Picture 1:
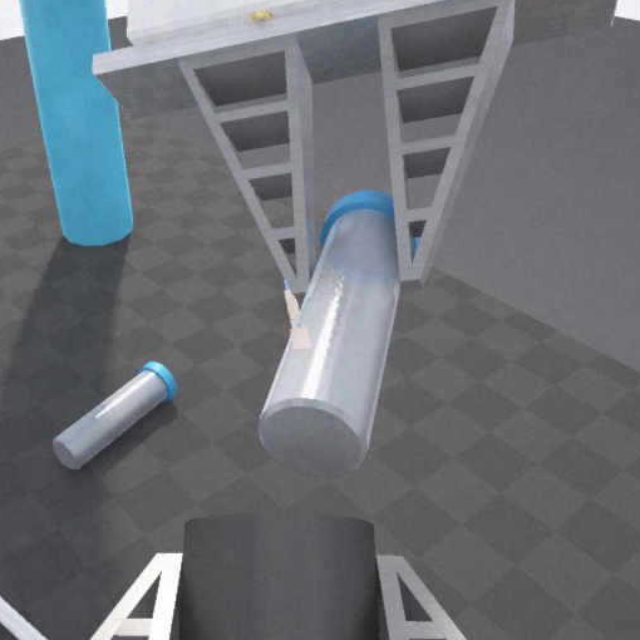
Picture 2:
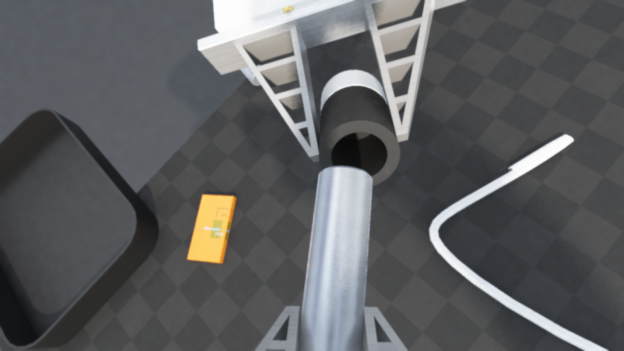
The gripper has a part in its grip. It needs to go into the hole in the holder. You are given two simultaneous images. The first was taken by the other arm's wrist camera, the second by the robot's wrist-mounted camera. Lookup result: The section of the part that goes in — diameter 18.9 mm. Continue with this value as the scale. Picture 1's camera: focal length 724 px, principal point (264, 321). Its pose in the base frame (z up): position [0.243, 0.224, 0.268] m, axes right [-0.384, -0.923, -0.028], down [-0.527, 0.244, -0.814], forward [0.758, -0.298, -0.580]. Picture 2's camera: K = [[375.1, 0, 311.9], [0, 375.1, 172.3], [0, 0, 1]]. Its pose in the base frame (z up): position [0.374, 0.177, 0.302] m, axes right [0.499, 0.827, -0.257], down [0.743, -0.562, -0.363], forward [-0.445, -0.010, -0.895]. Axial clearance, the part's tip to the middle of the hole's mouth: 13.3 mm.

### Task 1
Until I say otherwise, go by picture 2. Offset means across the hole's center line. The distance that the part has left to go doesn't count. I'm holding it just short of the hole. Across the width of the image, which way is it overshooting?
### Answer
To the left.
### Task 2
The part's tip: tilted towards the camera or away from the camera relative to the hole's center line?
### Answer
Towards
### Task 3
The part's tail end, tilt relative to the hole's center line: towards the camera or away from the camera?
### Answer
Away
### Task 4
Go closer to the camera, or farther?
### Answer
Farther.
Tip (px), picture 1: (310, 443)
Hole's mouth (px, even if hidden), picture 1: (279, 526)
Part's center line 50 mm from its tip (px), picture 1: (357, 278)
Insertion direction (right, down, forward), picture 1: [-0.01, 0.92, -0.38]
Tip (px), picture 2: (345, 175)
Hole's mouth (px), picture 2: (359, 156)
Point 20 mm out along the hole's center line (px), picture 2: (362, 188)
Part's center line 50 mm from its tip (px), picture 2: (331, 328)
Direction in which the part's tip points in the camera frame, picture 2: [0.12, -0.92, 0.38]
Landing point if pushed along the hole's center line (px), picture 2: (344, 155)
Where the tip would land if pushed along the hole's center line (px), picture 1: (311, 524)
